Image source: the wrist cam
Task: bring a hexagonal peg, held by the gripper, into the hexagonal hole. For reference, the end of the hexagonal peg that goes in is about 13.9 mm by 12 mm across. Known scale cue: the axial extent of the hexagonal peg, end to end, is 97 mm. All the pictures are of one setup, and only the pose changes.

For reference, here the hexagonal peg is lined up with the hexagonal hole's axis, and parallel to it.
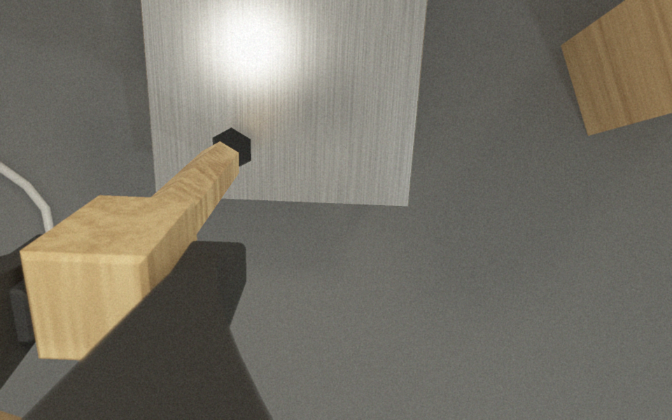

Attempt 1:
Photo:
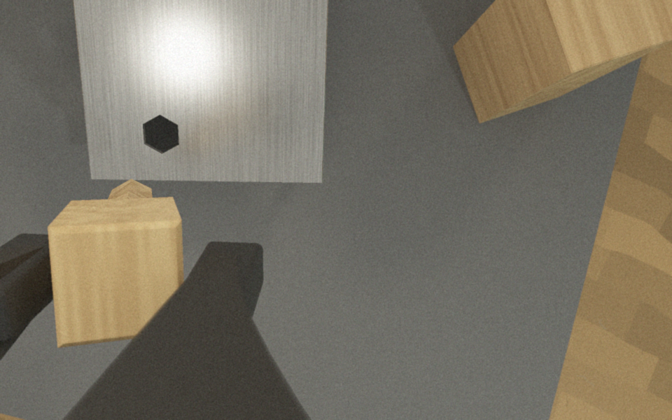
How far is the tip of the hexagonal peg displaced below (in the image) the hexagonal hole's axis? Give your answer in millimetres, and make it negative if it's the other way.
14.5
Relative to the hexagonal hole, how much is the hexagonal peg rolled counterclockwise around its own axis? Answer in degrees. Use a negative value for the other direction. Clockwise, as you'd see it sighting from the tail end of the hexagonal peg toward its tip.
0
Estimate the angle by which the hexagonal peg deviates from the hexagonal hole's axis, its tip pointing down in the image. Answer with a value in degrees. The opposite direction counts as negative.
7

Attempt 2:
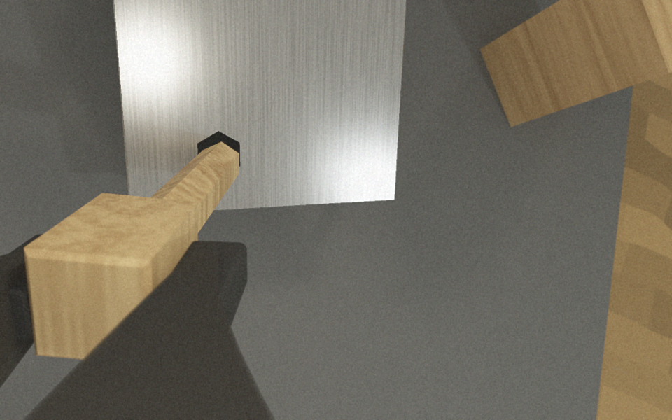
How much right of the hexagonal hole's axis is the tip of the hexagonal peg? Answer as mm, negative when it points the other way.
0.3
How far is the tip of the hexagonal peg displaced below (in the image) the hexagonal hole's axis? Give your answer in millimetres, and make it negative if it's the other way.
1.8
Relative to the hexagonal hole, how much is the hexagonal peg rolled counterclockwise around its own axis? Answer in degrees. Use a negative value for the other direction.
-3
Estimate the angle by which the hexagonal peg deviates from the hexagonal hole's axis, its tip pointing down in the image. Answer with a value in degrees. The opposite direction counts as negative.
-3

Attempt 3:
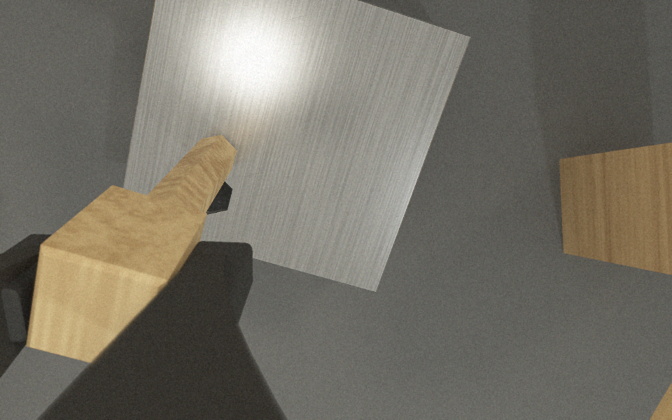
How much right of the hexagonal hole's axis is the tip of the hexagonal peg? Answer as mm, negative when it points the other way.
3.8
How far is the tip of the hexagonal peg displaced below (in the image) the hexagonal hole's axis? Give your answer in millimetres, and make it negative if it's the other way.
-14.5
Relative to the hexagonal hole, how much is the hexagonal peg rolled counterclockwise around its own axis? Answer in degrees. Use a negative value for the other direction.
-2
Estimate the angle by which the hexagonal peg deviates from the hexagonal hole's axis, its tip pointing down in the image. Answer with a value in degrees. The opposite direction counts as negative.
-2

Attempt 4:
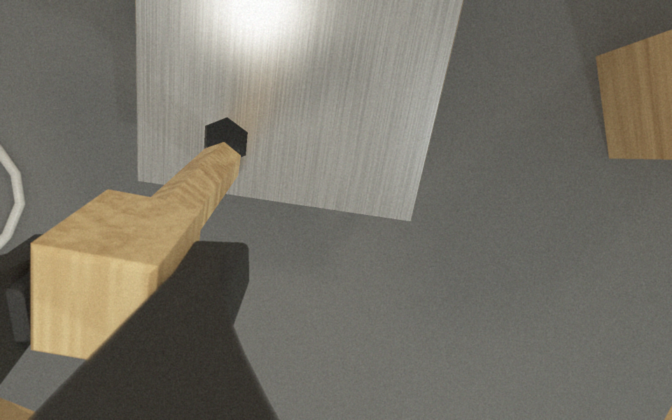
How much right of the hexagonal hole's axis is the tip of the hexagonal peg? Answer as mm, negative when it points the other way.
-1.6
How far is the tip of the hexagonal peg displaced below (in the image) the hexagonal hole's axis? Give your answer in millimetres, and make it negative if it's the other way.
6.8
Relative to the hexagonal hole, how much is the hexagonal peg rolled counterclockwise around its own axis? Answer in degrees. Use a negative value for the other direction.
-2
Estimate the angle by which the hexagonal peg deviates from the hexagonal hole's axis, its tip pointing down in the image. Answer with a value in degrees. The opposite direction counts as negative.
6
